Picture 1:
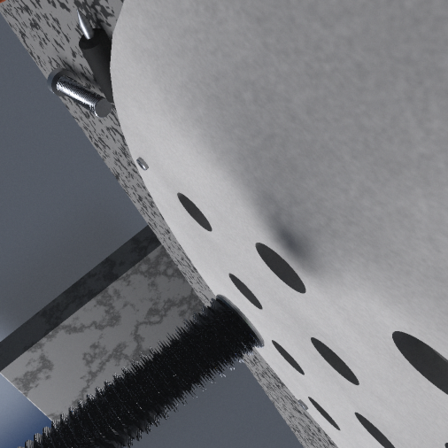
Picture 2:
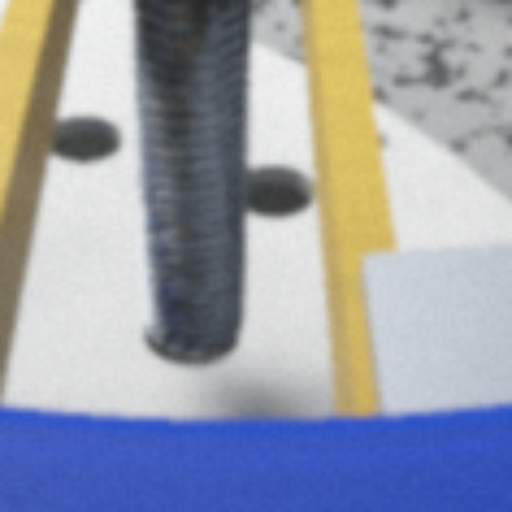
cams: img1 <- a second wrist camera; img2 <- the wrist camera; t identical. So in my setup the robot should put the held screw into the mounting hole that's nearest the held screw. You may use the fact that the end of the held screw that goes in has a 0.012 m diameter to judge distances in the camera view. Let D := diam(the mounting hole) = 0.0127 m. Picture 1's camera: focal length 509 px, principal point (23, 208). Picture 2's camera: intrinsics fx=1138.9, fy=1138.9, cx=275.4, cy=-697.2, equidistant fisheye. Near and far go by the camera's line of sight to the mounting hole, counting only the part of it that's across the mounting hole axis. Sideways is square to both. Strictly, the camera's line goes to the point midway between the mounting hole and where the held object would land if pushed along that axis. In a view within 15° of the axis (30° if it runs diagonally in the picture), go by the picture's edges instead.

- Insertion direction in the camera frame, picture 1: [0.78, -0.63, -0.04]
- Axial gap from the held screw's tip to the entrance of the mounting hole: 0.013 m
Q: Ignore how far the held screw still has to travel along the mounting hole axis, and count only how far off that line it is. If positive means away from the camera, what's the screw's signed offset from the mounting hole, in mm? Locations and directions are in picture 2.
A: -9 mm
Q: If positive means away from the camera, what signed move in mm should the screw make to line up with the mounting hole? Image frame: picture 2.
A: +9 mm
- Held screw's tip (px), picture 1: (241, 318)
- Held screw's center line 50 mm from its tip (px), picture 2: (191, 10)
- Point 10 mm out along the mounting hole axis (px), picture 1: (239, 299)
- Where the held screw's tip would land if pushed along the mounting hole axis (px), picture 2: (196, 379)
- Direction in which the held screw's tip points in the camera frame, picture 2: [-0.03, 1.00, 0.00]
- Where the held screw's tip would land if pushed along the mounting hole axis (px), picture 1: (300, 272)
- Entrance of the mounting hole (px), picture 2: (191, 332)
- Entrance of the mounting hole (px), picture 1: (279, 267)
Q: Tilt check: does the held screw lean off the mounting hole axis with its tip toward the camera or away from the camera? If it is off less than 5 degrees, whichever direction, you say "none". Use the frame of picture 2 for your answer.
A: none
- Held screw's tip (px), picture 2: (194, 320)
